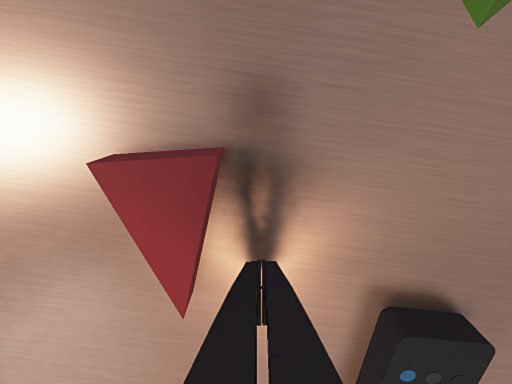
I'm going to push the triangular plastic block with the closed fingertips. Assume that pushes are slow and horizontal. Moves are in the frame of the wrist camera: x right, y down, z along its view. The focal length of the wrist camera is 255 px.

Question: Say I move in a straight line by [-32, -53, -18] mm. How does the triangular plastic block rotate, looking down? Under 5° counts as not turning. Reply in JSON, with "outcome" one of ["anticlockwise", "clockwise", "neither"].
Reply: {"outcome": "anticlockwise"}

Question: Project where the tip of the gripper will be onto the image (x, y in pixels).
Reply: [172, 144]

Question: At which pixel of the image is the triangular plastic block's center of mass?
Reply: [171, 211]

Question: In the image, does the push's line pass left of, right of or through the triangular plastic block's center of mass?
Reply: Right of it
